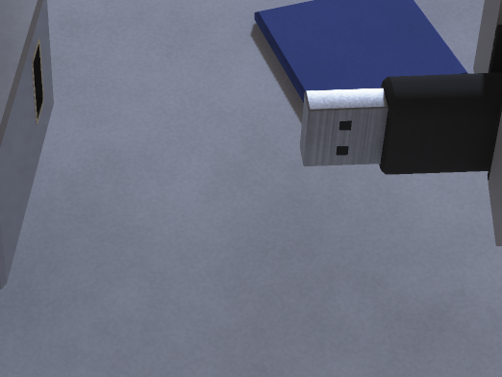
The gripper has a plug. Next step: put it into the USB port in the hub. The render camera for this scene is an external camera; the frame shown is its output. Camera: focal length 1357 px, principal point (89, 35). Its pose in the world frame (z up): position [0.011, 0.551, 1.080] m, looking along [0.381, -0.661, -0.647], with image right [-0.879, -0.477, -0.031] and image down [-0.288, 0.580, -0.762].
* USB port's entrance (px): (37, 82)
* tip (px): (303, 129)
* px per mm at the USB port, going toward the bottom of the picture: 6.2
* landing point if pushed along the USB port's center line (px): (29, 104)
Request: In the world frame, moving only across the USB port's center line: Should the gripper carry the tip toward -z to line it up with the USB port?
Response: yes
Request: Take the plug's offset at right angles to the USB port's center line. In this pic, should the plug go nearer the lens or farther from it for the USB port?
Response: Farther
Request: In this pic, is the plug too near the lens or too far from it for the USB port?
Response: Too near
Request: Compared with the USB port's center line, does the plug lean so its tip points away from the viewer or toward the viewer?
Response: toward
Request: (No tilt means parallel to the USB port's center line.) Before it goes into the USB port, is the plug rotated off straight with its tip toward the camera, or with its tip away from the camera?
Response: It's rotated with its tip toward the camera.
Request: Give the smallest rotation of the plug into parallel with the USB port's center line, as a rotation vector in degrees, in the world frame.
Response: [0, 0, -10]
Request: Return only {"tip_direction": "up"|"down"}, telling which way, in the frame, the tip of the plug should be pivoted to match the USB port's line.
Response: {"tip_direction": "up"}
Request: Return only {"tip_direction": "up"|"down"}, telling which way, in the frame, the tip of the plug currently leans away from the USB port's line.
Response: {"tip_direction": "down"}
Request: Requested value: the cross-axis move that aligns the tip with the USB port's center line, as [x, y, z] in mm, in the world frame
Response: [2.3, -6.6, -1.6]
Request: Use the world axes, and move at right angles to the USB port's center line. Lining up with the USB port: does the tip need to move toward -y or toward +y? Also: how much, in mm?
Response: 7 mm -y
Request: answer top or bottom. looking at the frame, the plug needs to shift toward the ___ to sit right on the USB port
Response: top
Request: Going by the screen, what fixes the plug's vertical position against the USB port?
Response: Bring it higher
